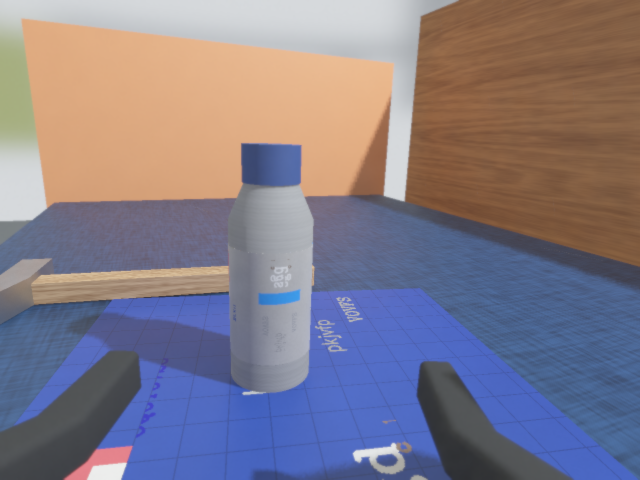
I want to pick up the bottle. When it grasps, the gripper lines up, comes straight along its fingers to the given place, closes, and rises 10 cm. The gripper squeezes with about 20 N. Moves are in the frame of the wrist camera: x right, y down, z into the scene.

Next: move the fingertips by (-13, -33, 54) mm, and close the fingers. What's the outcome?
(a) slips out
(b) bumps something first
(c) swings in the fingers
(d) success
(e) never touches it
e

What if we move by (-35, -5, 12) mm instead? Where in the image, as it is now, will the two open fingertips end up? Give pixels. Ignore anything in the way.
(49, 344) and (302, 353)

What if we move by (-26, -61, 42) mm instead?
(122, 184) and (328, 192)
